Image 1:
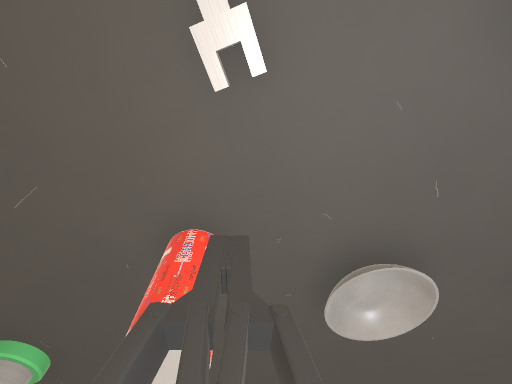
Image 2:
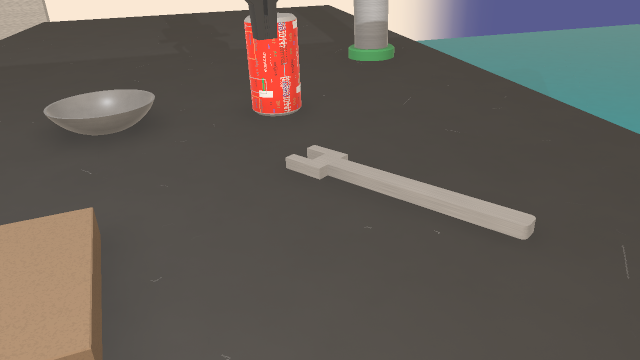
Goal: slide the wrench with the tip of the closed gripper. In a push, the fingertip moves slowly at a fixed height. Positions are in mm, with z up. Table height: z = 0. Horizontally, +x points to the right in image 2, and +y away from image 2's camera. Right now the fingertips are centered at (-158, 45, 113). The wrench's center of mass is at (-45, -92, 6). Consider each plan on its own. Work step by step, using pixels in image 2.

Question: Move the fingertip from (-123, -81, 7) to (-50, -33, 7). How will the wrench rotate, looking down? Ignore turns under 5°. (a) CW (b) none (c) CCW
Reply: Center of mass: (386, 183)
Path: (298, 179) to (374, 156)
Looking along the push, its line passes 52 mm left of the center of mass.
Pushing on the left turns it clockwise.
Answer: a

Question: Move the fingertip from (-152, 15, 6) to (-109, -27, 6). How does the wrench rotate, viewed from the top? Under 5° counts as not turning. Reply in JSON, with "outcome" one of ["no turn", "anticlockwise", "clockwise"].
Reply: Center of mass: (386, 183)
Path: (276, 143) to (315, 156)
Looking along the push, its line passes 3 mm left of the center of mass.
That leaves almost no lever to turn it.
Answer: {"outcome": "no turn"}
